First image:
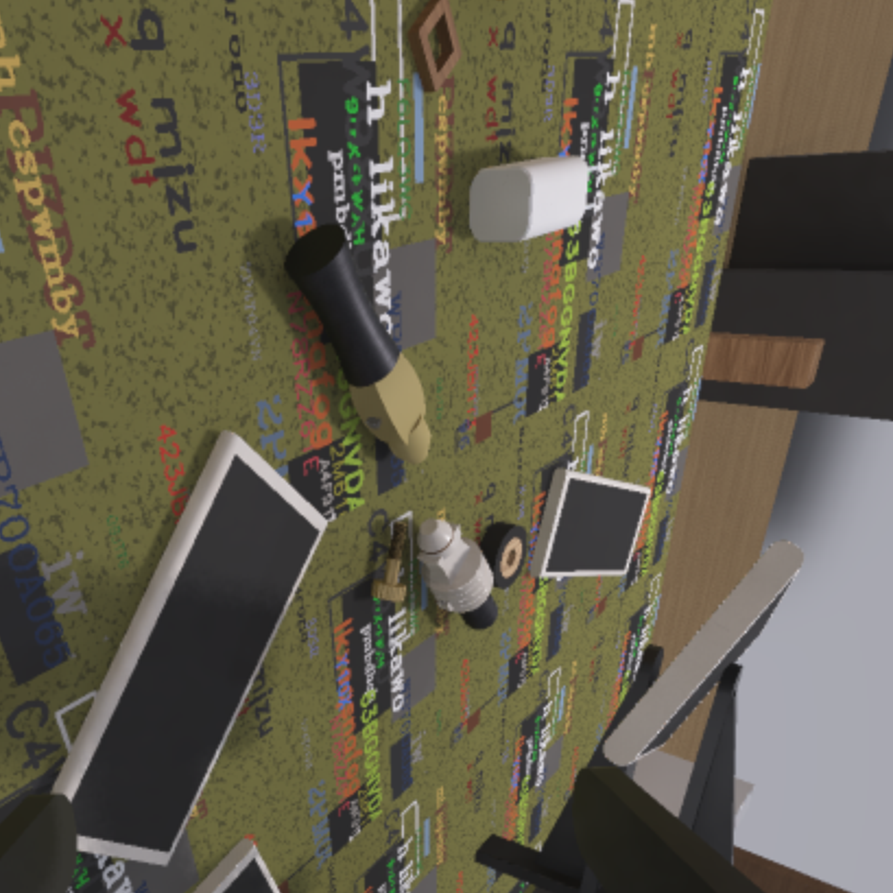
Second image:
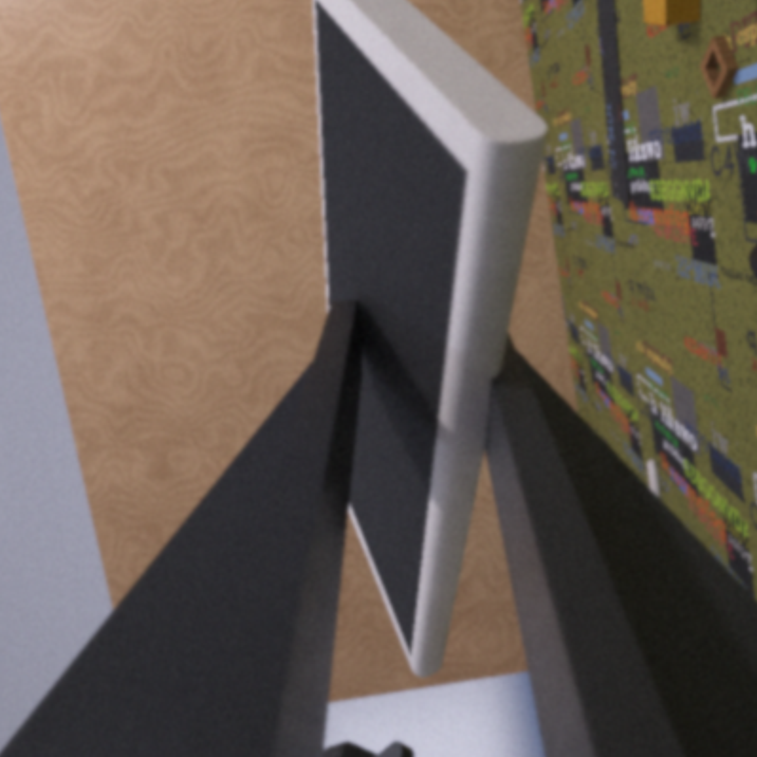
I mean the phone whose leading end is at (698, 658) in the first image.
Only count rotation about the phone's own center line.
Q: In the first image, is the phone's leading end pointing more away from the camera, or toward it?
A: toward

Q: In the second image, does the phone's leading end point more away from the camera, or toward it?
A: away

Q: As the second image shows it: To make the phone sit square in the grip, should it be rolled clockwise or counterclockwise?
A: clockwise
